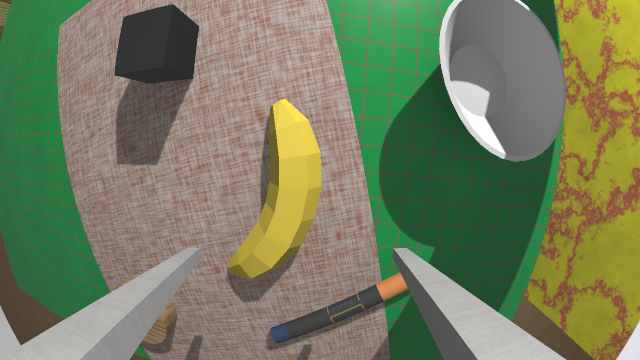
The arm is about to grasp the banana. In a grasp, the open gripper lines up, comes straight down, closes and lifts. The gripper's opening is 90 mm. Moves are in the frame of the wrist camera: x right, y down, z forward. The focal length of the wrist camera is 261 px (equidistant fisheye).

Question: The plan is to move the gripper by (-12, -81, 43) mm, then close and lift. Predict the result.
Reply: The fingers miss it, and close on air.

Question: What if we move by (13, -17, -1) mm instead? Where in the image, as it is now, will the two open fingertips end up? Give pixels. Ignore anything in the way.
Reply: (223, 219) and (421, 216)

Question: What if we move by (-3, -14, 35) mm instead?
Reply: (220, 213) and (372, 212)

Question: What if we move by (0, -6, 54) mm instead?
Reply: (235, 221) and (370, 221)

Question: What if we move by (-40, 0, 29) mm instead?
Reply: (165, 234) and (307, 239)
